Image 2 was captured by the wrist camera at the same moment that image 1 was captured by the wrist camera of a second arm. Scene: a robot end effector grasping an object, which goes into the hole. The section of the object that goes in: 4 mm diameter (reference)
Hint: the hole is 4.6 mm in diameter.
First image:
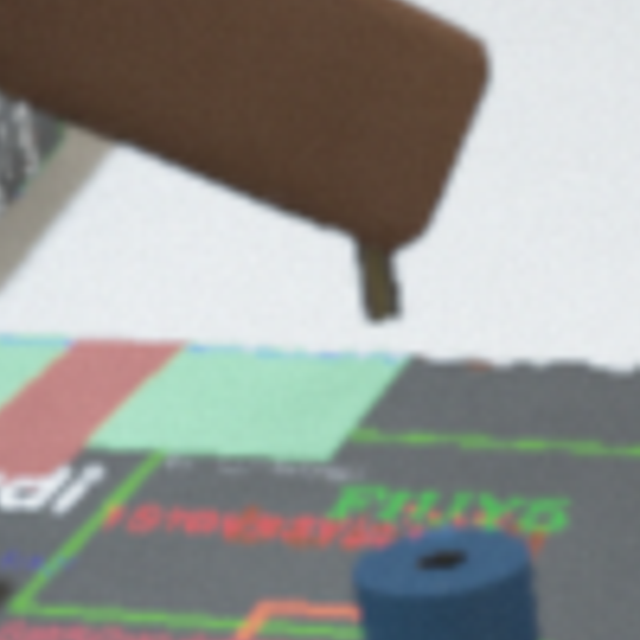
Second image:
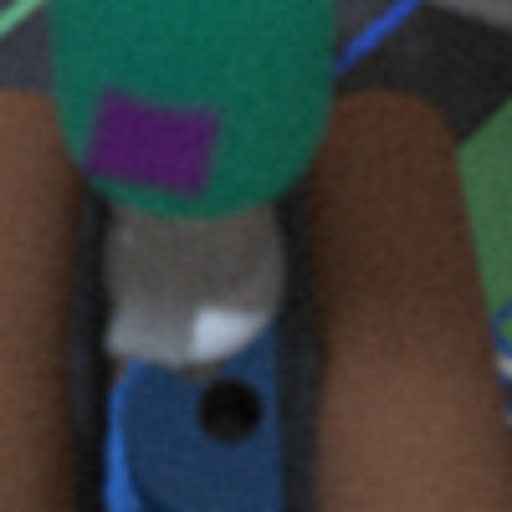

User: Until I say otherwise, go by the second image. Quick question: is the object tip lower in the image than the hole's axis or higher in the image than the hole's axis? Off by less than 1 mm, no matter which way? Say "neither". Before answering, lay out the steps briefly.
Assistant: Tip at (195, 351), hole at (229, 410)
Gap along the axis ≈ 23.2 mm
Pushed straight in, it lands at (195, 429)
Its miss has a component of 19.1 px toward the bottom of the picture
Scale that way ≈ 13.63 px/mm
Offset = 19.1 / 13.63 = 1.4 mm
=> Lower

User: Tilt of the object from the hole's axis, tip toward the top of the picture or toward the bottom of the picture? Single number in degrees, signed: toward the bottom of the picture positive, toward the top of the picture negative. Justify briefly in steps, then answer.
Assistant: Tip at (195, 351)
50 mm back along its center line: (192, 51)
If it were straight, that would be at (195, 41)
The difference has a component of 10.4 px toward the bottom of the picture
At about 23.11 px/mm, that's 10.4 / 23.11 = 0.5 mm
Its rear end leans asin(0.5 / 50) = 1° that way, so its tip points toward the top of the picture
=> -1
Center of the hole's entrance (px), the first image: (441, 560)
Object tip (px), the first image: (384, 319)
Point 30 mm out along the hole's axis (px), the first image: (401, 247)
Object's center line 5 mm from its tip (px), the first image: (376, 265)
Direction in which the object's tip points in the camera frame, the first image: [0.10, 0.94, 0.33]
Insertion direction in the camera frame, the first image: [0.09, 0.94, 0.33]
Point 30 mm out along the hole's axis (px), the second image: (237, 300)
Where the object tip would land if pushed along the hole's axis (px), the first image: (415, 557)
